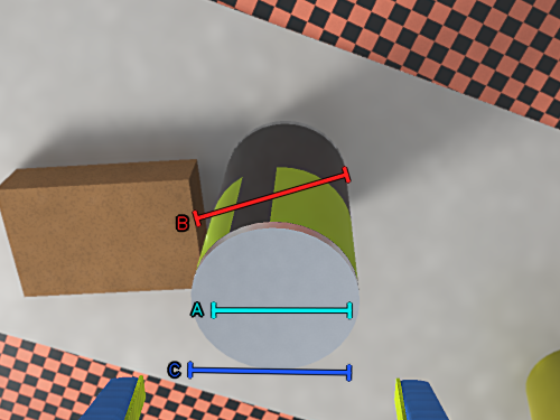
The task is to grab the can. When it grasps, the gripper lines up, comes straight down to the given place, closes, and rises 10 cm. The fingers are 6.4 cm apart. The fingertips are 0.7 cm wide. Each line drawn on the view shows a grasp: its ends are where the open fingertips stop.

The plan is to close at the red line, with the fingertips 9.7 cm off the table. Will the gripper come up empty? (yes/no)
yes
